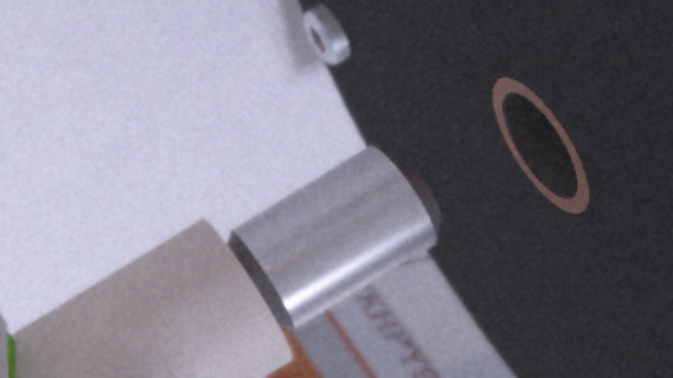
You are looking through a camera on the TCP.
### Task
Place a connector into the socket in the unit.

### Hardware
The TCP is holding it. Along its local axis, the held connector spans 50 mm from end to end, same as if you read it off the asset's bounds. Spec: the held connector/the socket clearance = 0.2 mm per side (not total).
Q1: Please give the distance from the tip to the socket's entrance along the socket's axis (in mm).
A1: 10 mm
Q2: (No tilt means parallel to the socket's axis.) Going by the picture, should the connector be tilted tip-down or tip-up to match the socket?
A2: tip-down
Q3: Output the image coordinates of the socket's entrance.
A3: (539,145)
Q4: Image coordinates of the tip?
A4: (415,186)
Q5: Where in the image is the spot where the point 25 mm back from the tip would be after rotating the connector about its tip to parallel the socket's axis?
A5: (105,350)
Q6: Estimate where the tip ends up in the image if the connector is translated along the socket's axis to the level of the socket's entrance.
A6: (540,120)
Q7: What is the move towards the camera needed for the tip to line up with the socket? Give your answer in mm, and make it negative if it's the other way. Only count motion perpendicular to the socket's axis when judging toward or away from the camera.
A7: -3
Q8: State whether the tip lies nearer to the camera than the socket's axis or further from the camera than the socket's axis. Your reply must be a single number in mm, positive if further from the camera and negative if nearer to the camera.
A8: -3
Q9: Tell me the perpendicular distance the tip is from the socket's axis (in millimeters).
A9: 3 mm
